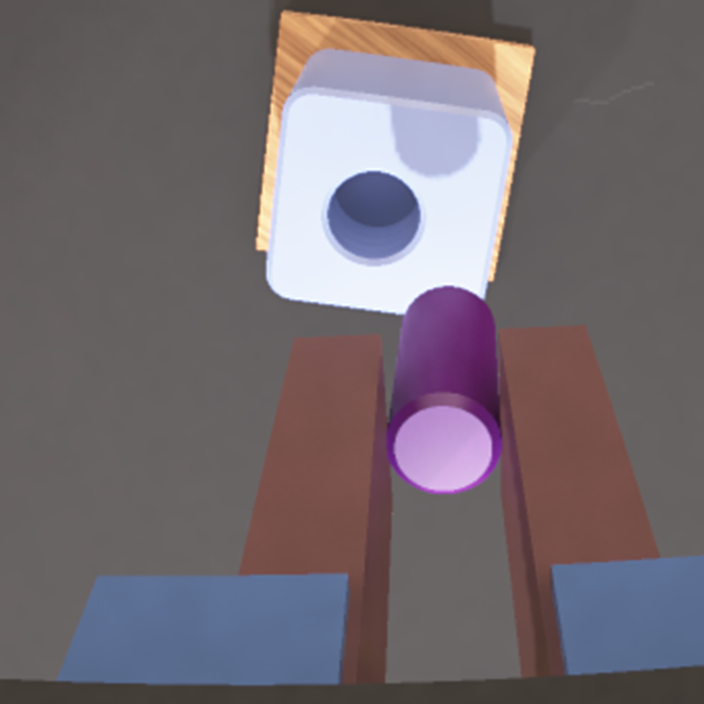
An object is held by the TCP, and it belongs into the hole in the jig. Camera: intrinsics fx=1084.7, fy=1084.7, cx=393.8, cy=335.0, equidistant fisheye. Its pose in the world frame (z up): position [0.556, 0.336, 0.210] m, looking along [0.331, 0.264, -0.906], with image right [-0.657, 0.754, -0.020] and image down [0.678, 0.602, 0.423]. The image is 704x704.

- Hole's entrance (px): (373, 217)
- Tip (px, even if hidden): (448, 326)
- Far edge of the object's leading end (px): (447, 361)
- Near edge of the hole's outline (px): (374, 172)
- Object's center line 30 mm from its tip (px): (444, 422)
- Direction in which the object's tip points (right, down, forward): [0.06, -0.40, 0.91]
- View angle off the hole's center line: 19°
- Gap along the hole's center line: 23.6 mm
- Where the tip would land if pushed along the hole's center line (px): (445, 267)
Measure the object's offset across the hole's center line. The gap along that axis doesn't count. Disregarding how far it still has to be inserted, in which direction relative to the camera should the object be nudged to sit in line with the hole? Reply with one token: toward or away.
toward
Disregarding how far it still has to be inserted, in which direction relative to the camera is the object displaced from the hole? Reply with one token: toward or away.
away
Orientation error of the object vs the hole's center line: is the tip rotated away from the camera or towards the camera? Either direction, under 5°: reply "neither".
neither
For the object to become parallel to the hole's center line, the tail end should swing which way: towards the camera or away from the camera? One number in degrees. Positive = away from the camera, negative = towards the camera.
1
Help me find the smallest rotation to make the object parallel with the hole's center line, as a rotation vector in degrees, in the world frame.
[-3, -1, 0]
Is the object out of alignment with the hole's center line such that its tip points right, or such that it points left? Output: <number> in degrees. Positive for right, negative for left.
2
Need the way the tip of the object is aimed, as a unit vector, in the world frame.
[-0.01, 0.05, -1.00]
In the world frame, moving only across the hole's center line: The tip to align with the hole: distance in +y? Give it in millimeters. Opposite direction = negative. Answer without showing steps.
-14.7
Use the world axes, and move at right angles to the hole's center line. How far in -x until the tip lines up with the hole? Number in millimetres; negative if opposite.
-1.2
